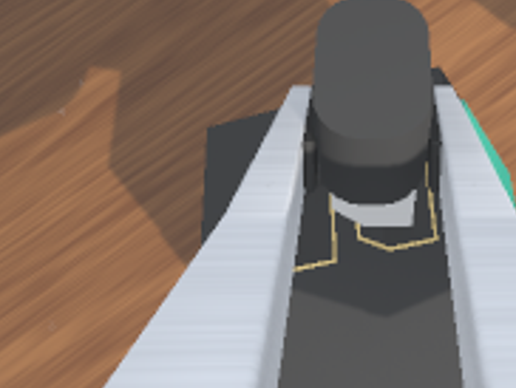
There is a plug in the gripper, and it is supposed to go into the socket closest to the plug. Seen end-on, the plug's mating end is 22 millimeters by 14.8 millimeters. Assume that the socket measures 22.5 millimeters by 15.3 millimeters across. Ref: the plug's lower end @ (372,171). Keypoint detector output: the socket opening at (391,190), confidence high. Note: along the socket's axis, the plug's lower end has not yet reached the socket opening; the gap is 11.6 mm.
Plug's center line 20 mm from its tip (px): (372,120)
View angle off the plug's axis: 25°
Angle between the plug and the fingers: 61°
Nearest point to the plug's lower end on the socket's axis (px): (372,172)
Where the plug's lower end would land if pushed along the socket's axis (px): (391,190)
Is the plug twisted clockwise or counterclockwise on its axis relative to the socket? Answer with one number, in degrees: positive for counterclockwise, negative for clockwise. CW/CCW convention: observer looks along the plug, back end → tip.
-5
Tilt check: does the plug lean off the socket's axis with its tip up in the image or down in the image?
Down
